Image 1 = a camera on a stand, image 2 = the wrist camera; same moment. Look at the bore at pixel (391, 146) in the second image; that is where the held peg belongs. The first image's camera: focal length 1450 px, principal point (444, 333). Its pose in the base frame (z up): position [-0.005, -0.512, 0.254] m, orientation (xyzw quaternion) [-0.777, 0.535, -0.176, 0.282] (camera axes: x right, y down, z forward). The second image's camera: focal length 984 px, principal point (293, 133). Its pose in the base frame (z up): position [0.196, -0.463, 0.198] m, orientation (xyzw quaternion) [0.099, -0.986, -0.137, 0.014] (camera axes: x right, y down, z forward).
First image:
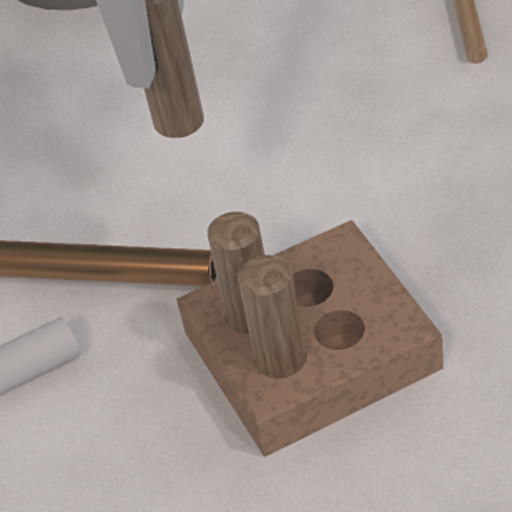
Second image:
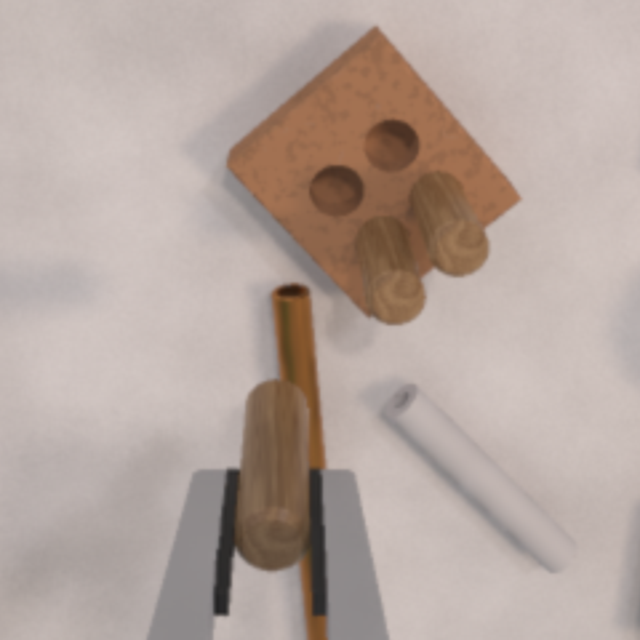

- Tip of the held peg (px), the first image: (179, 124)
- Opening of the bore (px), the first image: (339, 329)
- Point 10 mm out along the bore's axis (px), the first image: (335, 299)
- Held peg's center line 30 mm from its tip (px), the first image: (151, 9)
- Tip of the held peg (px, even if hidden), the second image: (276, 403)
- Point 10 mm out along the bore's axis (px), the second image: (397, 161)
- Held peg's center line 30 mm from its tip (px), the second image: (272, 516)
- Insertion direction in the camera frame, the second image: [0.00, -0.27, 0.96]
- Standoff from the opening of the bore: 34.2 mm
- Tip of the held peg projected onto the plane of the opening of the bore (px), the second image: (279, 314)
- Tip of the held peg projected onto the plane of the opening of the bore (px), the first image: (205, 235)
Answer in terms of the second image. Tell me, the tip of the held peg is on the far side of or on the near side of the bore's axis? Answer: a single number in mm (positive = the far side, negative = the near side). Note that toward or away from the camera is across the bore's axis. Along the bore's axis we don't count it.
33.4
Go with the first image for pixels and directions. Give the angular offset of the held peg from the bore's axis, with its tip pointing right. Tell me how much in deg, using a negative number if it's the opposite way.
1
